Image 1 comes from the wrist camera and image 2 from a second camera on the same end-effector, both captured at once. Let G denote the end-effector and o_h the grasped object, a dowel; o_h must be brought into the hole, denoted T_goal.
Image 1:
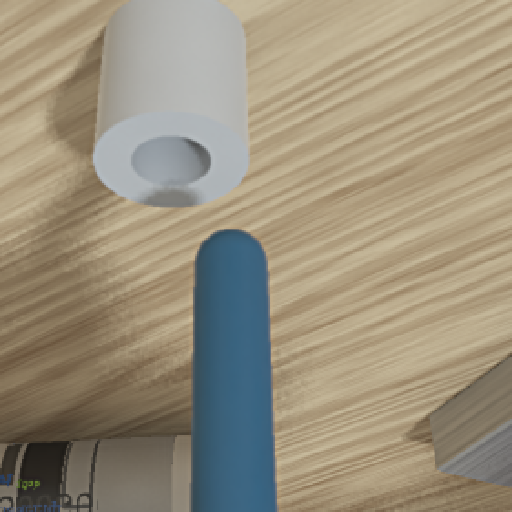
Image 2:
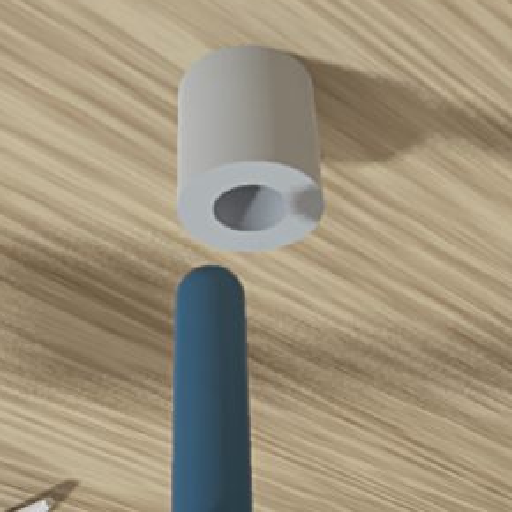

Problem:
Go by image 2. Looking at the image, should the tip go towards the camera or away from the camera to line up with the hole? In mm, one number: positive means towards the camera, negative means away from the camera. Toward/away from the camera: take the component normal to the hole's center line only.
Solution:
-7
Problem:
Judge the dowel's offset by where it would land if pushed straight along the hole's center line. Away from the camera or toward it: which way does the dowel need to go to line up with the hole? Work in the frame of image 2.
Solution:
away
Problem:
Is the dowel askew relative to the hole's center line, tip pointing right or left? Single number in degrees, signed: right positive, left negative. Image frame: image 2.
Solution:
0
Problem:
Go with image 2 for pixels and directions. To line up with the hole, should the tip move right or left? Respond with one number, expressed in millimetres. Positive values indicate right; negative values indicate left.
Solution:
5
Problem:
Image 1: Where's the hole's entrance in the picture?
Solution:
[171, 161]
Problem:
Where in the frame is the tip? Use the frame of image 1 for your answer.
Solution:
[230, 235]
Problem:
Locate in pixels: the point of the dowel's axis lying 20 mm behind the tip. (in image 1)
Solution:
[232, 398]
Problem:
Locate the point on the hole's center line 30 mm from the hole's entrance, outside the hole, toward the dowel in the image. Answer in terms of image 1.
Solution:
[164, 382]
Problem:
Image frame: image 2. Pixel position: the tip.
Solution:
[210, 270]
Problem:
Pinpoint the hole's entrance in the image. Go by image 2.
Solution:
[250, 208]
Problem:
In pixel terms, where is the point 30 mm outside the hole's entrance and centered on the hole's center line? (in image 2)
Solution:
[259, 419]
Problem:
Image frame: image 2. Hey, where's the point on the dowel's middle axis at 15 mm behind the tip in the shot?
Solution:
[211, 385]
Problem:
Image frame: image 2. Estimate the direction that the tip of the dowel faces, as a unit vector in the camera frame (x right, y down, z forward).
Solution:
[-0.03, -0.70, 0.71]
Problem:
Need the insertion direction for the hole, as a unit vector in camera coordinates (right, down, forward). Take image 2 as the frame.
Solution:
[-0.03, -0.70, 0.71]
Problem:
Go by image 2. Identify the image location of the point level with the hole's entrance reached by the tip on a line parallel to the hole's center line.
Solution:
[209, 177]
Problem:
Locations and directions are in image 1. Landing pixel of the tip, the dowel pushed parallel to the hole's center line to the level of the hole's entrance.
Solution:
[229, 138]
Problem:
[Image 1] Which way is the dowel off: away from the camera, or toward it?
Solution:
toward
